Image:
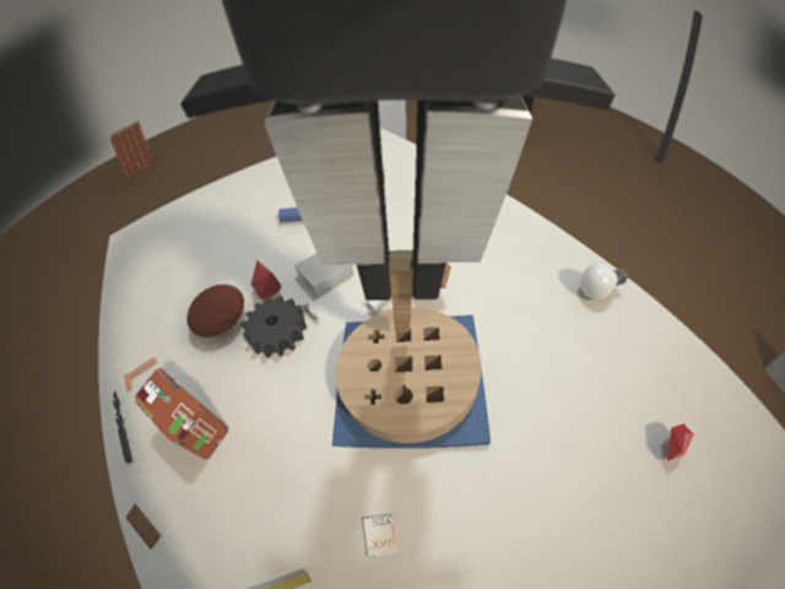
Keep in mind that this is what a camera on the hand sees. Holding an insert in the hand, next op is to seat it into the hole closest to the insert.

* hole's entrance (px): [403, 335]
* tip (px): [402, 324]
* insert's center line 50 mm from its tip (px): [401, 295]
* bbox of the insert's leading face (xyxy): [394, 316, 410, 331]
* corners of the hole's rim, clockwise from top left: [395, 329], [411, 328], [411, 341], [395, 342]
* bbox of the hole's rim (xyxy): [395, 328, 411, 342]
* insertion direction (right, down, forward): [0.11, 0.67, 0.73]
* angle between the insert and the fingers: 0.0°
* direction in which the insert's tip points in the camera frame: [0.02, 0.43, 0.90]
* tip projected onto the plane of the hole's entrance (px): [405, 341]
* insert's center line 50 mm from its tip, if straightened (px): [393, 274]
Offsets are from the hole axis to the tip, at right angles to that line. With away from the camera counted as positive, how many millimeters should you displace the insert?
5.3 mm
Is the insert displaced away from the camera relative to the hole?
No
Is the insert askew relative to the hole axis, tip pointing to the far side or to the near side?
far side
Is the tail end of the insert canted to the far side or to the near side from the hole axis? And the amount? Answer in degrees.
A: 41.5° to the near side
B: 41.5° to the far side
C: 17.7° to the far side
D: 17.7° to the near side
D
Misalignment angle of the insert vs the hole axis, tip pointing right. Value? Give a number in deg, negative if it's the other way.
-2.7
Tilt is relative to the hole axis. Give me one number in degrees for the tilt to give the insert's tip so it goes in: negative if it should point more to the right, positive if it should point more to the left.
-2.7°
